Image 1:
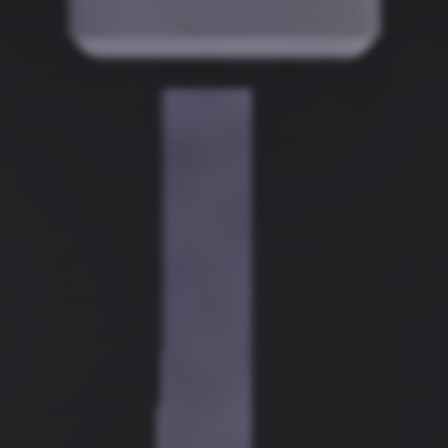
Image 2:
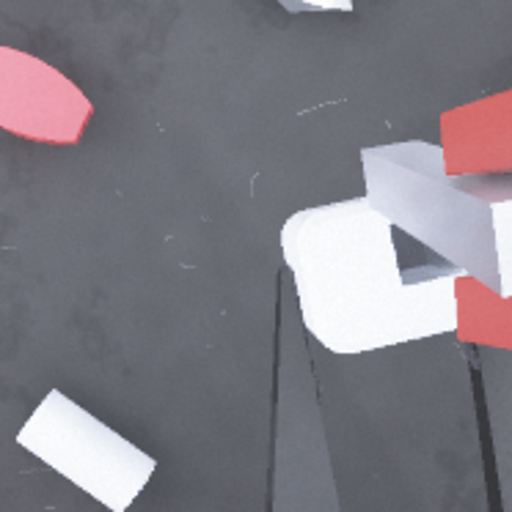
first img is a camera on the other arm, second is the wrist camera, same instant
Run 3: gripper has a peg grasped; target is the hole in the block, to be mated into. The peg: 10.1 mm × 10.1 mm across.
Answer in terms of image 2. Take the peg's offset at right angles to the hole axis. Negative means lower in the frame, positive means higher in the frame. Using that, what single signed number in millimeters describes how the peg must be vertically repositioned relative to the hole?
-13.2 mm
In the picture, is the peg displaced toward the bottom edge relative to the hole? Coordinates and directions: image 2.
No
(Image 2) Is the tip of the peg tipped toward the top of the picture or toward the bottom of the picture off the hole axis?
Up
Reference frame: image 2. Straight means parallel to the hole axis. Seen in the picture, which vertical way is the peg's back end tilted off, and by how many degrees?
Down, 7°
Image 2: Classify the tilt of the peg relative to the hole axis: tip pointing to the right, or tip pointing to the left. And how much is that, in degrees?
Left, 2°
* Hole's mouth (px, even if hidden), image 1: (168, 43)
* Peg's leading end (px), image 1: (205, 90)
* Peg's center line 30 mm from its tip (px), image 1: (204, 350)
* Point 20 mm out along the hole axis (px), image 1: (168, 224)
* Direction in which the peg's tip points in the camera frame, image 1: [0.00, -0.99, 0.16]
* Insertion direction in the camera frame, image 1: [0.00, -1.00, 0.04]
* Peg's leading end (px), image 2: (393, 173)
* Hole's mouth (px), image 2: (426, 248)
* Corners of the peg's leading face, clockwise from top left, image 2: (360, 149), (417, 140), (425, 197), (369, 206)
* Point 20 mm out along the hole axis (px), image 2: (449, 252)
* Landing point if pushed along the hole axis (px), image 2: (387, 174)
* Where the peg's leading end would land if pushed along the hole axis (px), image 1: (205, 32)
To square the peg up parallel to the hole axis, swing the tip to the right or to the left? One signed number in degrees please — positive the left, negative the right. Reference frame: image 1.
0
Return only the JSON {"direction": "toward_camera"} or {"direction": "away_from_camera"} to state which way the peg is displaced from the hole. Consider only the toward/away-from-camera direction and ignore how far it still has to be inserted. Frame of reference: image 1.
{"direction": "away_from_camera"}
